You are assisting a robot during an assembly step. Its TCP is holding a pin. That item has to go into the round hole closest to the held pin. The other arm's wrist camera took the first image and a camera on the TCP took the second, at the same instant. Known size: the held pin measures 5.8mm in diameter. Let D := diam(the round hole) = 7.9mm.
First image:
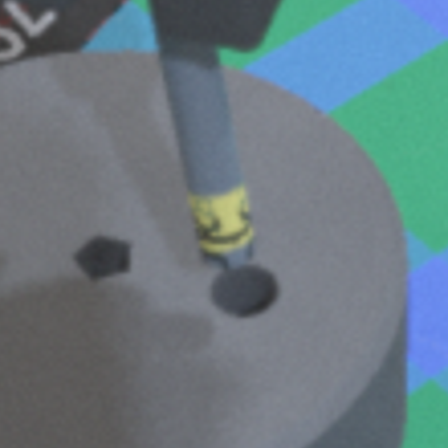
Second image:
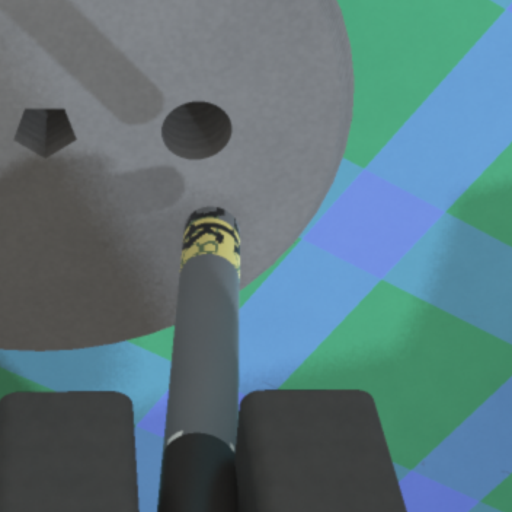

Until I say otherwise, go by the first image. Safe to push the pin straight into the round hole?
Not yet. Swing the pin's tail end 4 degrees to the right and 12 degrees nearer to the camera, pivoting on its tip. Move the pin 1 mm to the right and 5 mm further from the camera. Then push it straight in.
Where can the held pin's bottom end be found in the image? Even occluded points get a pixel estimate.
(229, 255)
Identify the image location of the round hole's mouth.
(244, 290)
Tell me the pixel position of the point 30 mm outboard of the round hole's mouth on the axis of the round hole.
(221, 89)
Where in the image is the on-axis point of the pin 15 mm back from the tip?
(205, 134)
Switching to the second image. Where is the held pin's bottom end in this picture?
(211, 228)
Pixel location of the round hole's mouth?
(196, 130)
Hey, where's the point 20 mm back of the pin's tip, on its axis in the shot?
(205, 348)
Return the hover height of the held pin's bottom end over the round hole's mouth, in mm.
11
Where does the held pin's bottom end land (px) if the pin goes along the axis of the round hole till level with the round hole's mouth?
(201, 164)
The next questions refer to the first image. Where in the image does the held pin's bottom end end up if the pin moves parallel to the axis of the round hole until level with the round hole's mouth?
(237, 322)
